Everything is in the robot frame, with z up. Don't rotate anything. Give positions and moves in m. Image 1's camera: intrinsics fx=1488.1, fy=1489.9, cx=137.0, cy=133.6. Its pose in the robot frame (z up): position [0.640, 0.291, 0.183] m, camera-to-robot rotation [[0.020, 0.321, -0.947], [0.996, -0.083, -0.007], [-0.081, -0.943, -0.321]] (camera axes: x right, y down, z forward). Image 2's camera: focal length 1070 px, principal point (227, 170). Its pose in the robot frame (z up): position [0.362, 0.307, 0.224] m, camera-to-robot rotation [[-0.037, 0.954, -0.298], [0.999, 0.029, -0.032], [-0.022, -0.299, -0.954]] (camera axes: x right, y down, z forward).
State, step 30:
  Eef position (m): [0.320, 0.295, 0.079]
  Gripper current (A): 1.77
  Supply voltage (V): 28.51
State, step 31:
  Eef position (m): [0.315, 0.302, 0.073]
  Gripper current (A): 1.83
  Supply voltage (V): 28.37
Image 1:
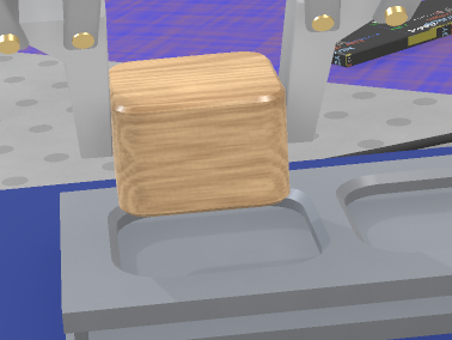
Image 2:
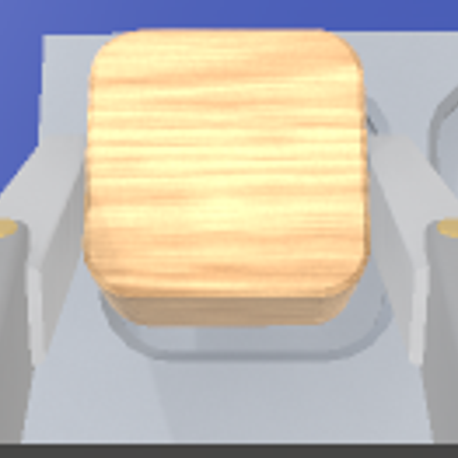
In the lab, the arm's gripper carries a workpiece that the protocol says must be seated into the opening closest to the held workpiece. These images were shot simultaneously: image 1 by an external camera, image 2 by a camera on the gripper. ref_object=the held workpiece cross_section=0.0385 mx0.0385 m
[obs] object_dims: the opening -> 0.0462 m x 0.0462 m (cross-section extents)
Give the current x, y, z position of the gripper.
[0.315, 0.302, 0.073]
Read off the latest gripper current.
1.83 A
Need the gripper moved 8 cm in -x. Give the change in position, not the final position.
[-0.080, 0.000, 0.000]
